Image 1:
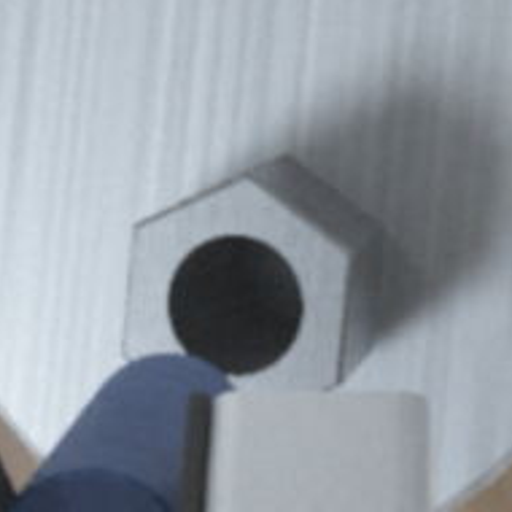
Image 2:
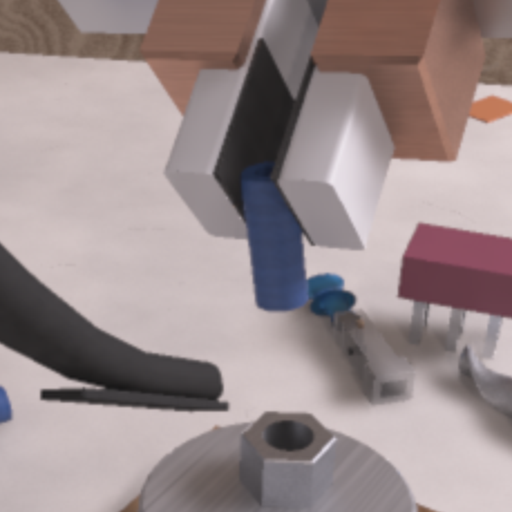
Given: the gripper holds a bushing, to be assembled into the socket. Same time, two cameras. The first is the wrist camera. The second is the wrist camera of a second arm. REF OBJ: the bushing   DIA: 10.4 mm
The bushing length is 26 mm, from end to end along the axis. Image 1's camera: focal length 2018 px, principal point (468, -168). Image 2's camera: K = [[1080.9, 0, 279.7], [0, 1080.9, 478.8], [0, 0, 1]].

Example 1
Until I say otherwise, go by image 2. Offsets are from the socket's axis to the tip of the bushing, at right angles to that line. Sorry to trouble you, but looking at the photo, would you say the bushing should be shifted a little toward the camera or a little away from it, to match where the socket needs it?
toward
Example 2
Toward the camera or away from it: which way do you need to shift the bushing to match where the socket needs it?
Toward
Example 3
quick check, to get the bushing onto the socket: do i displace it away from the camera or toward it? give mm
toward the camera, 4 mm
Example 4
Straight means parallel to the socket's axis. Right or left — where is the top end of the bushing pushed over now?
It is pushed over to the left.
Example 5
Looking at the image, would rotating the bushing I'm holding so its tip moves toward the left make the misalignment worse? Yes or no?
No
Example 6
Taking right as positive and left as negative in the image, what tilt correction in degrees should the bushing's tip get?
-8°
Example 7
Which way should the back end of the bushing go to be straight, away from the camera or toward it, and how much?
Toward the camera, 3 degrees.
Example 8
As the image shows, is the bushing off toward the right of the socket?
No
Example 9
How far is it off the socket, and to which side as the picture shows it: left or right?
3 mm to the left
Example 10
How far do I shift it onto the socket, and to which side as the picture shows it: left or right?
3 mm to the right
